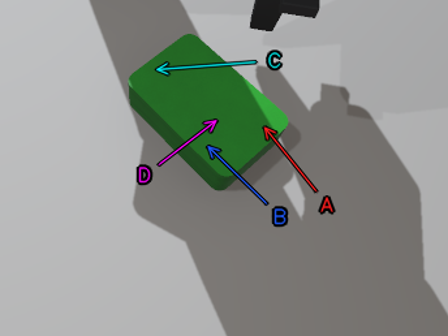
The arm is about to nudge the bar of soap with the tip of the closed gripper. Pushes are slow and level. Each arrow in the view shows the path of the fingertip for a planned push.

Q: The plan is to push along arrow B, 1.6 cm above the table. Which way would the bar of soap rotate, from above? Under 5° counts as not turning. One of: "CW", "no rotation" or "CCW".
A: CW
